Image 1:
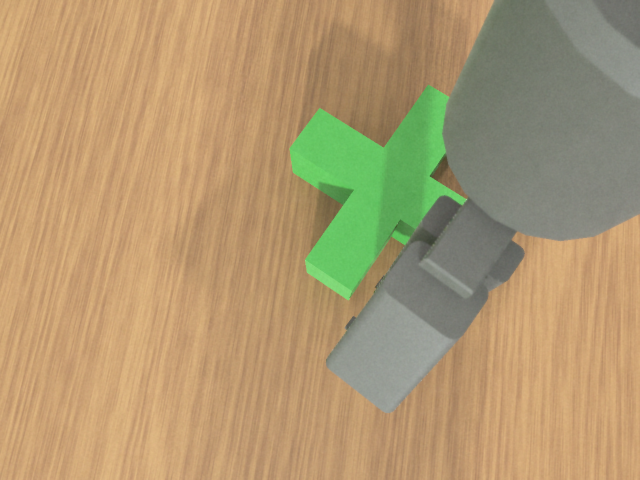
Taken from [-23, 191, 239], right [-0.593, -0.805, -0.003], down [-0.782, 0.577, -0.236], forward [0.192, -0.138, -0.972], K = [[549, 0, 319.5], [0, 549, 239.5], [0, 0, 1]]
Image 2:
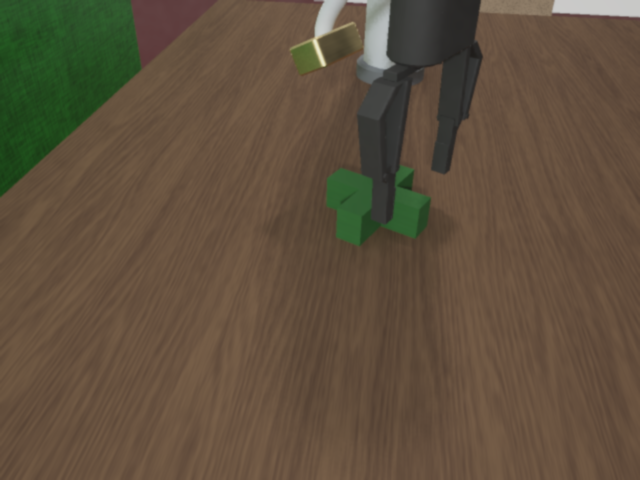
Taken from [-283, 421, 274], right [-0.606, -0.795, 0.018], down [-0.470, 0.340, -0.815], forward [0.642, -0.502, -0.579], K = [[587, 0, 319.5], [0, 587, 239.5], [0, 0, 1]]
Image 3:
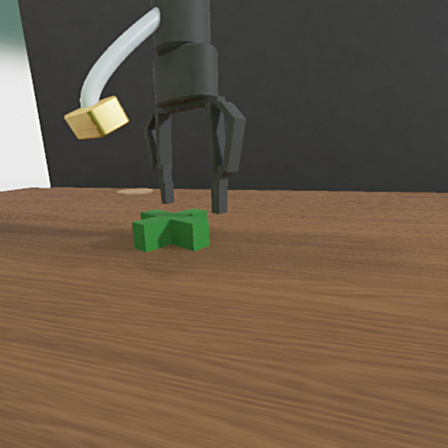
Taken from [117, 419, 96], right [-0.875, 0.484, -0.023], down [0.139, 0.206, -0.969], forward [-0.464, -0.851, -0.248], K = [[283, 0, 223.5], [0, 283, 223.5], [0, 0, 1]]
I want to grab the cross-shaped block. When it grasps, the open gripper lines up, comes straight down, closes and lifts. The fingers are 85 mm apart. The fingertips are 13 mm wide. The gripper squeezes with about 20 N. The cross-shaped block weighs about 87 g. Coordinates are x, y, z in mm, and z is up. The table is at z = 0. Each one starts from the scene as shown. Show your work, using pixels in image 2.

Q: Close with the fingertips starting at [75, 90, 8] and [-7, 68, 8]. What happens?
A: Open fingertips: [363, 171] and [445, 202]
Their height above the table: 8 mm
Way in: clear.
The fingers overlap it by 21 mm from their tips.
Width at the pads: 21 mm
Once gripped, the pads press on it head-on.
Weight: about 87 g
Center of mass: [376, 202], 45 mm horizontally from the middle of where it's gripped
The pads can hold that.
Answer: It's held firmly, and lifts cleanly.

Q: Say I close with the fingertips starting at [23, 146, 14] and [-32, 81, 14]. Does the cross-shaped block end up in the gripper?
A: Open fingertips: [353, 209] and [457, 213]
Their height above the table: 14 mm
Way in: a finger hits the cross-shaped block at [353, 198].
Answer: No.
